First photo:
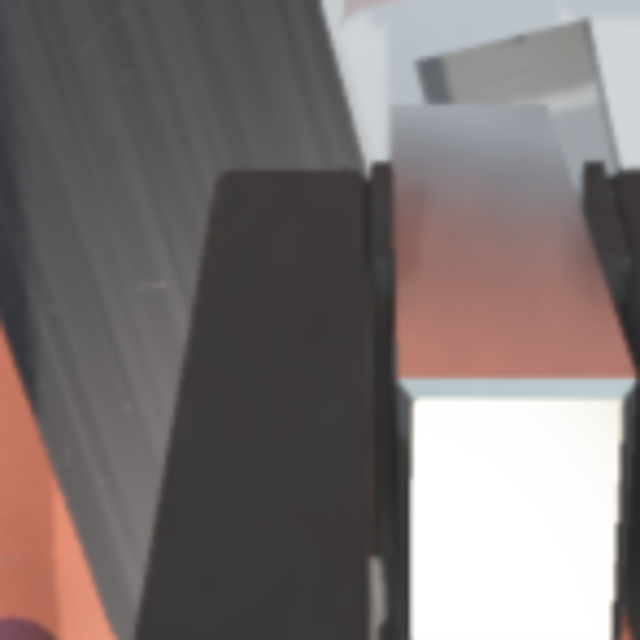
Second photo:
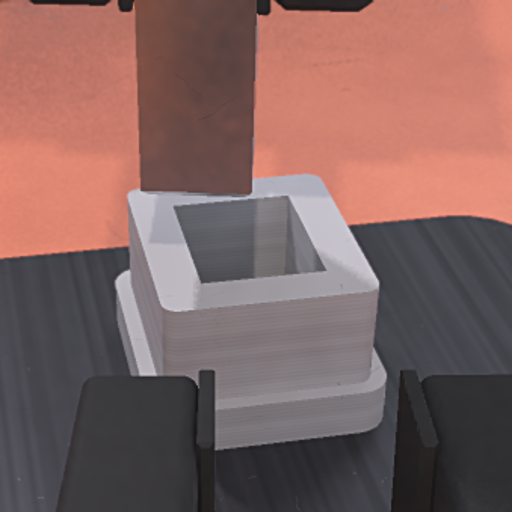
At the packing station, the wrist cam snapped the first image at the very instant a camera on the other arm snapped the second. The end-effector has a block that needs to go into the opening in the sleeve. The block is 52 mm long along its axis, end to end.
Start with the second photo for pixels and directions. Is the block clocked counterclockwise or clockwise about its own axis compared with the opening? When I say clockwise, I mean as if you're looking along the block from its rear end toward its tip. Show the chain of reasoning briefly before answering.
Across its tip, its midline runs from [154, 164] to [246, 167]
Matched to the opening, that would run from [155, 169] to [245, 162]
So it's rolled about 14° clockwise
Final answer: Clockwise

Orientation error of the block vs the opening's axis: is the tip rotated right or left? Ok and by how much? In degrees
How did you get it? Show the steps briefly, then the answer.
Tip at [200, 166]
10 mm back along its center line: [200, 84]
If it were straight, that would be at [200, 84]
The difference has a component of 0.0 px left
At about 8.94 px/mm, that's 0.0 / 8.94 = 0.0 mm
Its rear end leans asin(0.0 / 10) = 0° that way
Final answer: 0°

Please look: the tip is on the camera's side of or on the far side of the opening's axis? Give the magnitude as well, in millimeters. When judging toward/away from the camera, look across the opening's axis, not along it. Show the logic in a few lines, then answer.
The second photo: tip at [200, 166], opening at [246, 237]
The first photo: tip at [465, 198], opening at [525, 143]
Let g be the gap along the axis, d the offset away from the second photo's camera, and s the offset to the right in the second photo
s ≈ -5.7 mm
In the second photo it looks 8.1 mm out along the axis: 0.87 g + 0.5 d + 0.01 s = 8.1
In the first photo it looks 3.0 mm out along the axis: 0.32 g - 0.92 d + 0.22 s = 3.0
Solving: g = 10.0 mm, d = -1.1 mm
Final answer: 1.1 mm to the camera's side
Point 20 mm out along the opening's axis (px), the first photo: [547, 225]
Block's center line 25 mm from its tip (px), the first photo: [484, 322]
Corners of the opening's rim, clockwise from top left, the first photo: [414, 61], [589, 17], [633, 223], [465, 262]
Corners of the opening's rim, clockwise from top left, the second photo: [172, 205], [288, 195], [326, 271], [201, 283]
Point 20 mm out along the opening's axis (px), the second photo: [250, 82]
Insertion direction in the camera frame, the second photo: [-0.01, 0.78, 0.63]
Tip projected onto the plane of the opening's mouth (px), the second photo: [200, 241]
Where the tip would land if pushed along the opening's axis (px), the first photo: [459, 159]
